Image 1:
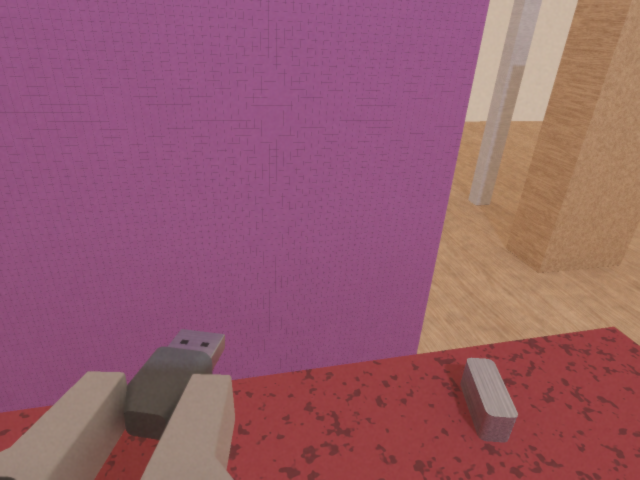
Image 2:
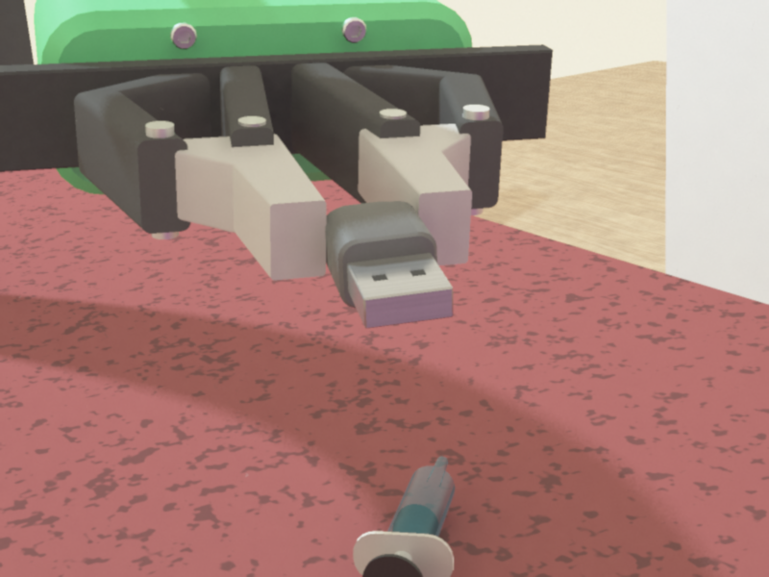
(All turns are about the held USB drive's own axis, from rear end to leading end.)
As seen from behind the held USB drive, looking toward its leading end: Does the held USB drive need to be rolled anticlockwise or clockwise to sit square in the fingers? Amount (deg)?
Anticlockwise, 4°
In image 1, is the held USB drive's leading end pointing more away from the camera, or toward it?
Away
